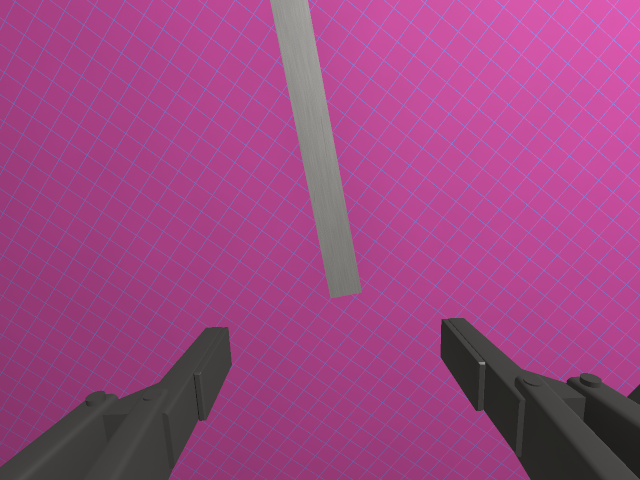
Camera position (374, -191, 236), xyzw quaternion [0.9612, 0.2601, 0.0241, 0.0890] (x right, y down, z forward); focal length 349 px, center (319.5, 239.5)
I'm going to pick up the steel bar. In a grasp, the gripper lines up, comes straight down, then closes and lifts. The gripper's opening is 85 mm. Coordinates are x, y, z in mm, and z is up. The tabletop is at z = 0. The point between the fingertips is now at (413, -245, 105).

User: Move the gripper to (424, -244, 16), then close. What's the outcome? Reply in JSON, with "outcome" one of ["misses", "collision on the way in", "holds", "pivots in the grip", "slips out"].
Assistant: {"outcome": "pivots in the grip"}

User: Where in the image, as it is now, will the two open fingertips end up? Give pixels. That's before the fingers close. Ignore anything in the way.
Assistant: (279, 286) and (408, 281)

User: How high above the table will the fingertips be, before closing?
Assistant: 16 mm
